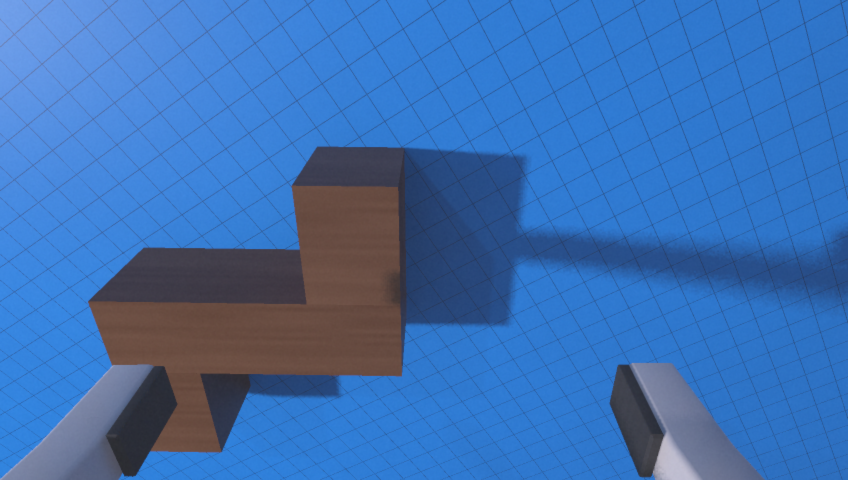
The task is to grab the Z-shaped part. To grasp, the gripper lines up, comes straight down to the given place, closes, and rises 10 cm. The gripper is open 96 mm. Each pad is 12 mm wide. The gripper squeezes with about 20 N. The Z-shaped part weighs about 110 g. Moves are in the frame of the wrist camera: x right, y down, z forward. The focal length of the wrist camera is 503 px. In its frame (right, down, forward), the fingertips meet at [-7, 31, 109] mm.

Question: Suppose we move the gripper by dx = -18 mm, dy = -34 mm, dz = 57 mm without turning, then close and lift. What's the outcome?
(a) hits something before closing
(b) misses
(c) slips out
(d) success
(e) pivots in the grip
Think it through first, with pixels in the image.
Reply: Open fingertips: [202, 233] and [491, 230]
Their height above the table: 15 mm
Way in: clear.
The fingers overlap it by 19 mm from their tips.
Width at the pads: 28 mm
Once gripped, the pads press on it head-on.
Weight: about 110 g
Center of mass: [266, 308], 46 mm horizontally from the middle of where it's gripped
The pads can hold that.
Answer: d
